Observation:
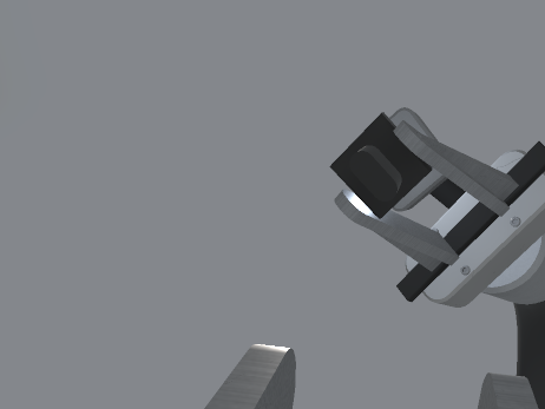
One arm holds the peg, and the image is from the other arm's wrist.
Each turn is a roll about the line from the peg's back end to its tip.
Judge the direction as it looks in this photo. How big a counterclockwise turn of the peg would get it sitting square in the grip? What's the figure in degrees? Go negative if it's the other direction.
4
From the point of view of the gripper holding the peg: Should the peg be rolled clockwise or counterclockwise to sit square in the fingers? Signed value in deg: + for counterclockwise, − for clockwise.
-4
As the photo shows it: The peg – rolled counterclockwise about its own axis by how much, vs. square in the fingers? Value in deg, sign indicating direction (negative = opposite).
-4
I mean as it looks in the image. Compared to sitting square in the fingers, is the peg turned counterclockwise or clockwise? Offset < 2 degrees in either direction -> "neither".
Clockwise
